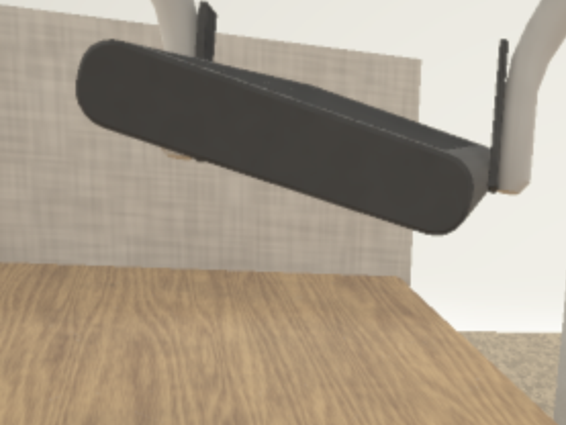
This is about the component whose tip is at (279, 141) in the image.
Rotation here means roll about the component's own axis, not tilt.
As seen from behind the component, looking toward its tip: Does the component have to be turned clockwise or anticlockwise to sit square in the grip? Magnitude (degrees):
clockwise, 13 degrees
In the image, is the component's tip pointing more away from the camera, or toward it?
toward
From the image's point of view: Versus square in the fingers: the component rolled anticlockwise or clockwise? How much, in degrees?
clockwise, 13 degrees
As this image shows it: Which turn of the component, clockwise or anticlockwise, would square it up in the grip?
anticlockwise
